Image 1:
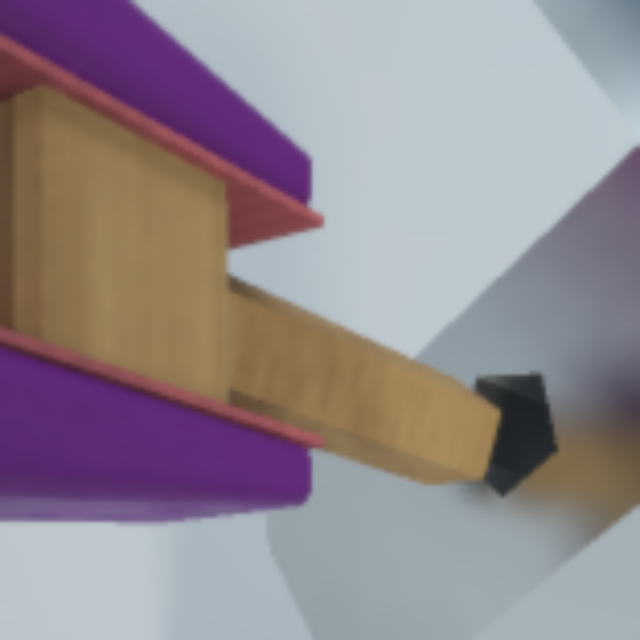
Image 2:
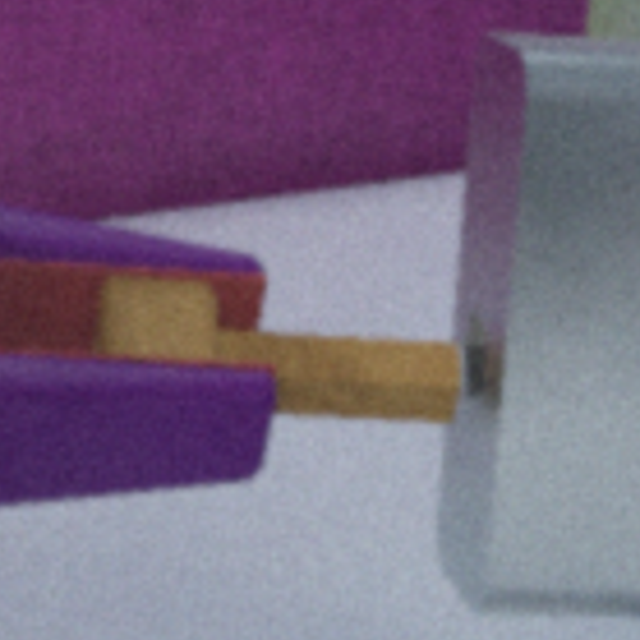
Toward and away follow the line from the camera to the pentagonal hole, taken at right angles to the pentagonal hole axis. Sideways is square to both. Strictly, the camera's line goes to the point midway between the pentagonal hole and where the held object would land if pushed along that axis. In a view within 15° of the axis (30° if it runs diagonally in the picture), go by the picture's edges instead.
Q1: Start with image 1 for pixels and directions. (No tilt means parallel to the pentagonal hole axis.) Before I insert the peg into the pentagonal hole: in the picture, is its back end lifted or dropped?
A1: Lifted
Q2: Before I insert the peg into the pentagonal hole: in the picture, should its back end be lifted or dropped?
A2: Dropped
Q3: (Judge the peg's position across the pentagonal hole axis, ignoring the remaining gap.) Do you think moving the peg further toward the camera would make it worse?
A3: No
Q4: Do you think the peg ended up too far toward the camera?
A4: No
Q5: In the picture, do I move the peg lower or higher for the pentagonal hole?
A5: Move it higher in the picture.
